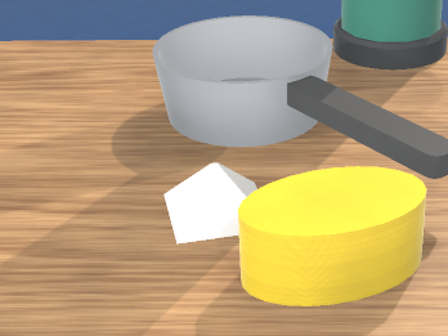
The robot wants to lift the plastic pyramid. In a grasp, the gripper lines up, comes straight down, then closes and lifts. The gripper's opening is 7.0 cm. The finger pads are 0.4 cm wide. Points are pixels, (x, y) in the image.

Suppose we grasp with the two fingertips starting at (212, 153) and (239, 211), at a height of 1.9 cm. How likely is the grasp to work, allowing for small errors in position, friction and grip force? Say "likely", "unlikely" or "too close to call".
unlikely
